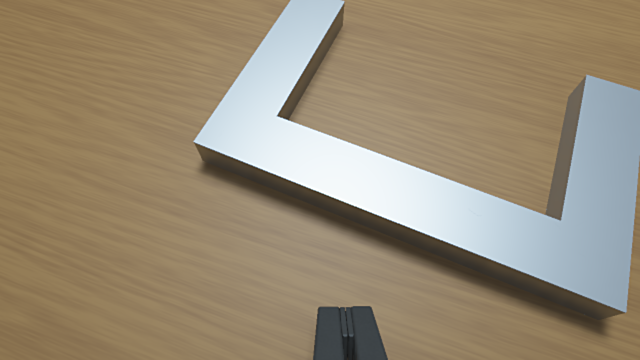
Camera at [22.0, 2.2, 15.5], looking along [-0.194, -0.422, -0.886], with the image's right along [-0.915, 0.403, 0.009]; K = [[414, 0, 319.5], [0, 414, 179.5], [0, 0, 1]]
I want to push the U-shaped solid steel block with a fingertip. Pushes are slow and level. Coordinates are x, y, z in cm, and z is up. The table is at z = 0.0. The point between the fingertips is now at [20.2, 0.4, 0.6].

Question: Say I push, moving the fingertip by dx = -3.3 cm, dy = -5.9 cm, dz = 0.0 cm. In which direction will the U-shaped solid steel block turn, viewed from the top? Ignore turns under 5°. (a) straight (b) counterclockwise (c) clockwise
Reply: c

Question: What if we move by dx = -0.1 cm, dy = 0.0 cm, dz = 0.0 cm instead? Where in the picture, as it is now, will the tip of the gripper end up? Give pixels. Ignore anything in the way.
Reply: [347, 318]
